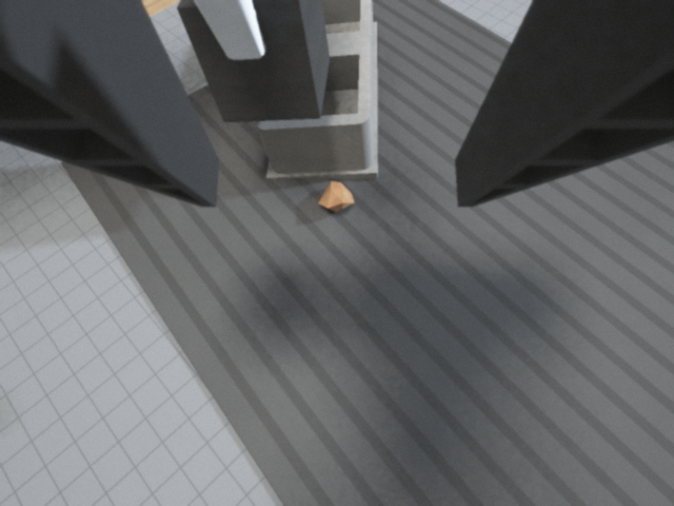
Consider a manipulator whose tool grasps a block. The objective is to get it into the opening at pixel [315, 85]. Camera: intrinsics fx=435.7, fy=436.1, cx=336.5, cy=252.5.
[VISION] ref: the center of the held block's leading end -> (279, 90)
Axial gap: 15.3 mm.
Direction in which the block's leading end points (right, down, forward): [0.12, 0.56, 0.82]
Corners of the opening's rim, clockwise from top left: (277, 60), (359, 54), (357, 113), (268, 119)
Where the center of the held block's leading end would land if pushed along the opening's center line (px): (286, 113)

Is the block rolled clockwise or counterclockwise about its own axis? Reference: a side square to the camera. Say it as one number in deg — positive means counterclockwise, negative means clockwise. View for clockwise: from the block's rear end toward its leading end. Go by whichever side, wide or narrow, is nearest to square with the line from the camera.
-18

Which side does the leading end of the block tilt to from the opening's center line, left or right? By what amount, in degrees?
Left, 1 degree
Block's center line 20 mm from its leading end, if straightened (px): (269, 55)

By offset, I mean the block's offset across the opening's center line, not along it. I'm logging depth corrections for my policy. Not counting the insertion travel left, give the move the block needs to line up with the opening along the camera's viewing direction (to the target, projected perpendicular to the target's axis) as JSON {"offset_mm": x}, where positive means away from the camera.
{"offset_mm": 17}
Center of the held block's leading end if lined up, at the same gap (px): (310, 61)

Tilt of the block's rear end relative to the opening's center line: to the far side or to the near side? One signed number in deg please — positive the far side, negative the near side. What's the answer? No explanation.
4

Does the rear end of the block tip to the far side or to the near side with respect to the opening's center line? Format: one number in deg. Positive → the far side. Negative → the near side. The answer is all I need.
4
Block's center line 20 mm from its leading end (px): (269, 53)

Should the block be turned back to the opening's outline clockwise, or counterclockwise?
counterclockwise
